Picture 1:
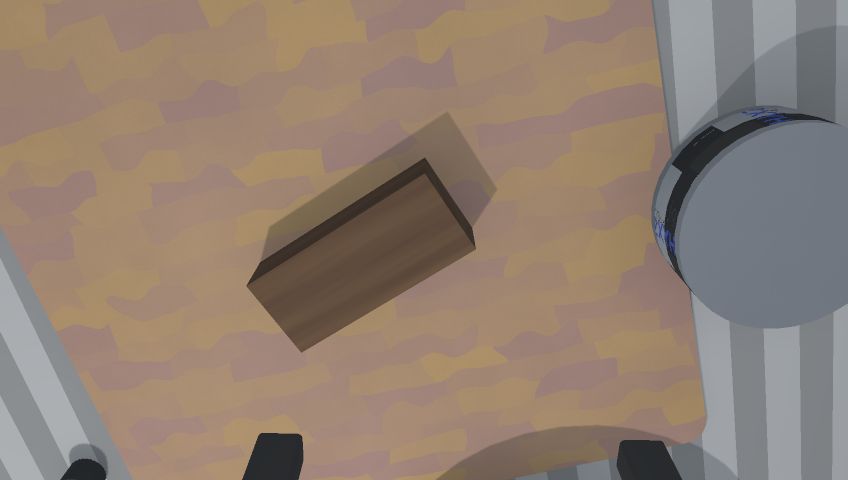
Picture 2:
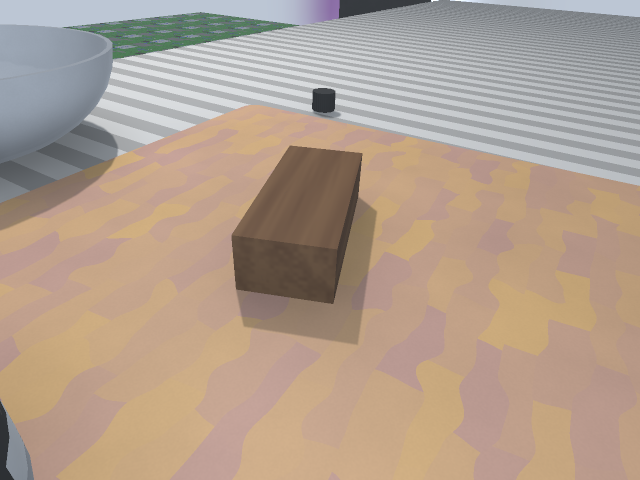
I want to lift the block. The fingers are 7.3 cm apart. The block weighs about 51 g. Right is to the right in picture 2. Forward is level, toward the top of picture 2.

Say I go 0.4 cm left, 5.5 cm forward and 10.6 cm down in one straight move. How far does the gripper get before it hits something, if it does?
All the way
